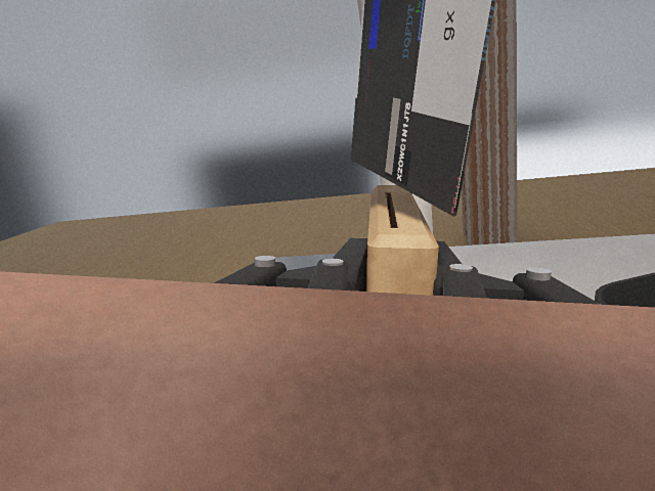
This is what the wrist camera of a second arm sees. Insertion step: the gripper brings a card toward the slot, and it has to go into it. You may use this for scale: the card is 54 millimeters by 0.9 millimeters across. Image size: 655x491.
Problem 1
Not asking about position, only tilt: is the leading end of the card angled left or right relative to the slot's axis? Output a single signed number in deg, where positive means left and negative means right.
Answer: 4
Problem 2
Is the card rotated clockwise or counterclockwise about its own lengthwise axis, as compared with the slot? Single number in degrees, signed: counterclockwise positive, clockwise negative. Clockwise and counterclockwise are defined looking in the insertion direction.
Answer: 27
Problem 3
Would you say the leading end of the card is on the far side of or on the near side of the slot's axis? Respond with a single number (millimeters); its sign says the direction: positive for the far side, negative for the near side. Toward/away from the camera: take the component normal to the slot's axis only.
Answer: -10.0
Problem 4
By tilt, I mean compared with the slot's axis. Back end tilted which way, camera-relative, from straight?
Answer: Toward the camera.
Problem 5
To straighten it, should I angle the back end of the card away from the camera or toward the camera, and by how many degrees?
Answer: Away from the camera, 7 degrees
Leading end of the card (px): (393, 182)
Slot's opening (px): (390, 206)
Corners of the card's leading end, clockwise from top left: (352, 161), (354, 160), (452, 214), (448, 214)
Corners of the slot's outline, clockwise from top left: (385, 192), (390, 192), (398, 227), (390, 227)
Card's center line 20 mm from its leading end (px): (402, 102)
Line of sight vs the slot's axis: 80°
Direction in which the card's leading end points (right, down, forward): [-0.06, 0.92, 0.39]
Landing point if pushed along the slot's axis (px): (391, 212)
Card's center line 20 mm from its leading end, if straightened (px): (396, 102)
